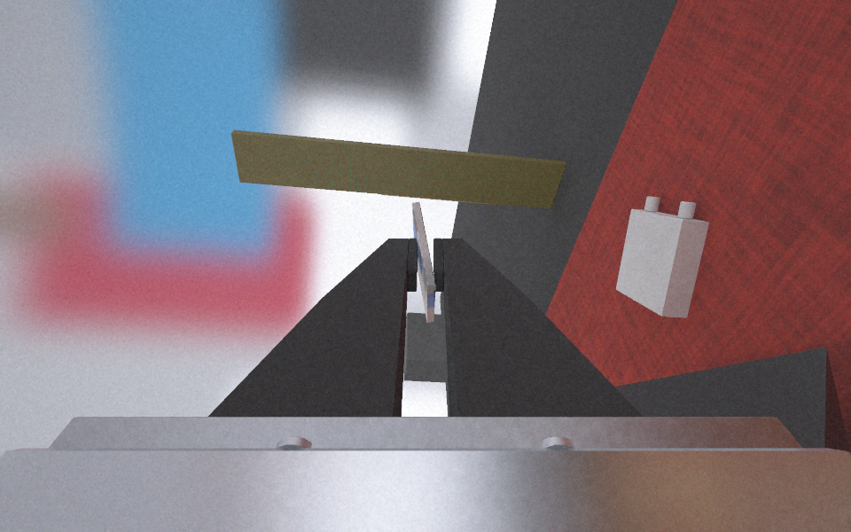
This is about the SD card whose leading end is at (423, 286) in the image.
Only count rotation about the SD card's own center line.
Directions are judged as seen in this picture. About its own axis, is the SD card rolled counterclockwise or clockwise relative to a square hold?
counterclockwise

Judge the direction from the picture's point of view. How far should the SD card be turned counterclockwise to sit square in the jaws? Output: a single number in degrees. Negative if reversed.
-9.8

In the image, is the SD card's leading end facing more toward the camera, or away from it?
away
